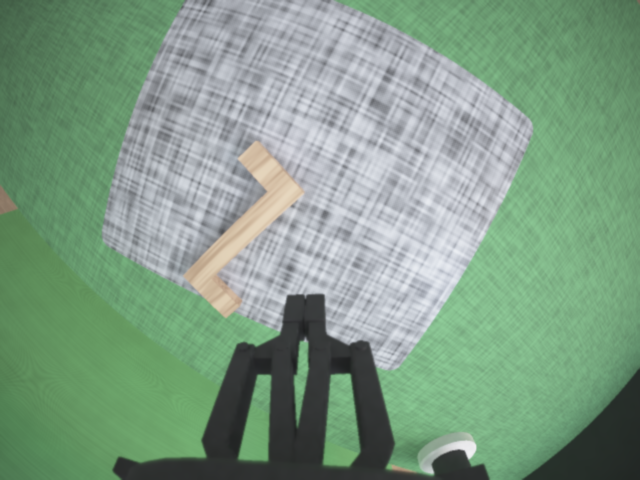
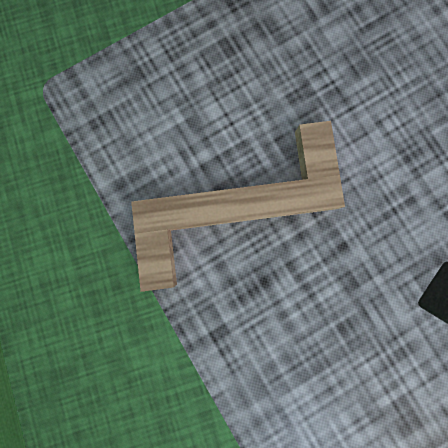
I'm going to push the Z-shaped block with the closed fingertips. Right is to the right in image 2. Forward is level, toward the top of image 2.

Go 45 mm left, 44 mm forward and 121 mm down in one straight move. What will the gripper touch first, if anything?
The Z-shaped block
